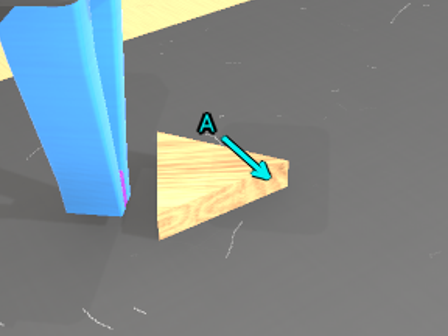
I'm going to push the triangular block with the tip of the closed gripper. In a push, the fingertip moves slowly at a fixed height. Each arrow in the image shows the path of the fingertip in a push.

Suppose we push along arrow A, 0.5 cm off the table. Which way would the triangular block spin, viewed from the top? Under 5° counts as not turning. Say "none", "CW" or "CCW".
CW
